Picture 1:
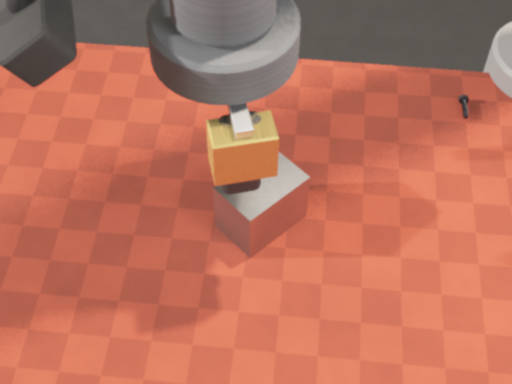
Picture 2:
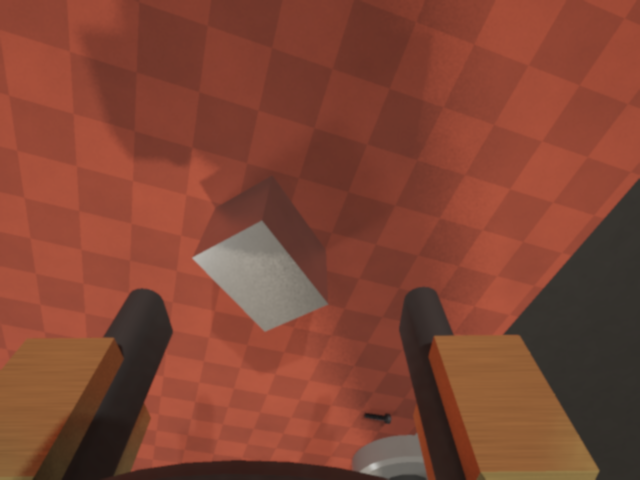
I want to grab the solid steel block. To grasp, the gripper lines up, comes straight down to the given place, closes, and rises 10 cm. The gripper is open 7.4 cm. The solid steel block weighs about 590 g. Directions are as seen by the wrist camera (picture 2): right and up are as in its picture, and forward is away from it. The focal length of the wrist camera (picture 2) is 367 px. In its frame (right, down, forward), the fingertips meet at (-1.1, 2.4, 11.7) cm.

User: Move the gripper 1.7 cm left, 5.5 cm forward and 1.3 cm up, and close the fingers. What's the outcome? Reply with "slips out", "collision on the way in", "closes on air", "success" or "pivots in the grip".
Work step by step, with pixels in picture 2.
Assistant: Open fingertips: (180, 262) and (338, 262)
Their height above the table: 2.7 cm
Way in: clear.
The fingers overlap it by 1.5 cm from their tips.
Width at the pads: 4.0 cm
Once gripped, the pads press on it about 5° from head-on.
Weight: about 590 g
Center of mass: (268, 253), 0.1 cm horizontally from the middle of where it's gripped
The pads can hold that.
Answer: success

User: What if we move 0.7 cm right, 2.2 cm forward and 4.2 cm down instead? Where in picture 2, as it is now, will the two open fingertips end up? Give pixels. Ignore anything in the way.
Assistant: (210, 415) and (406, 413)

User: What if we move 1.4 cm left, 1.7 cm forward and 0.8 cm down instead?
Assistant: (148, 328) and (351, 326)

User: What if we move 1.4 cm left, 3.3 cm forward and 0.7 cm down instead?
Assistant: (166, 316) and (348, 315)

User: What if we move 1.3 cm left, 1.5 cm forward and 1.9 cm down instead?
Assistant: (150, 359) and (356, 358)

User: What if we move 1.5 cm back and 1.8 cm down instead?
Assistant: (146, 390) and (412, 388)

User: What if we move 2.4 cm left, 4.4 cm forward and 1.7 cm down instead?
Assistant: (155, 333) and (324, 332)

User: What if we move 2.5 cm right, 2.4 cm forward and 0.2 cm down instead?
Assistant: (260, 306) and (452, 305)
